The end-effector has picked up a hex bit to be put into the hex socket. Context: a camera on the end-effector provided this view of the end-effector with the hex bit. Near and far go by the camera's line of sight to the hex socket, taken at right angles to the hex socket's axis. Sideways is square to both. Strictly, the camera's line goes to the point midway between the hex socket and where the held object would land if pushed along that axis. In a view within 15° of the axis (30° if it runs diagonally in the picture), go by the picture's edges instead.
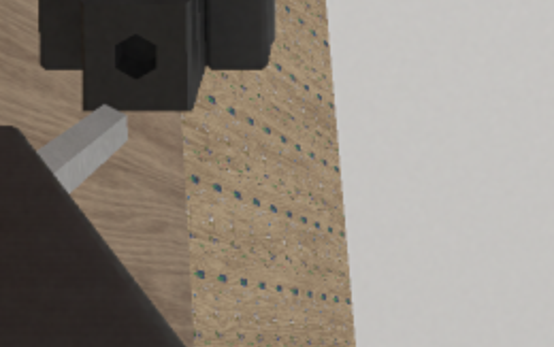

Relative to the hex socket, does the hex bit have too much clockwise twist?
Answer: No.
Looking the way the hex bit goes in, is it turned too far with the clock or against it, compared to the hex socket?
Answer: Against it
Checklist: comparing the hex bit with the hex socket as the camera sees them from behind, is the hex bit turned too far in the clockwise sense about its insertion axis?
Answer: No
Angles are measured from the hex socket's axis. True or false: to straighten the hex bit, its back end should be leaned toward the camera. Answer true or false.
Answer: false
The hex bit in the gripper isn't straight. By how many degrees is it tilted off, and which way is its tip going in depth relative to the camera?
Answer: 12.6°, tip away from the camera
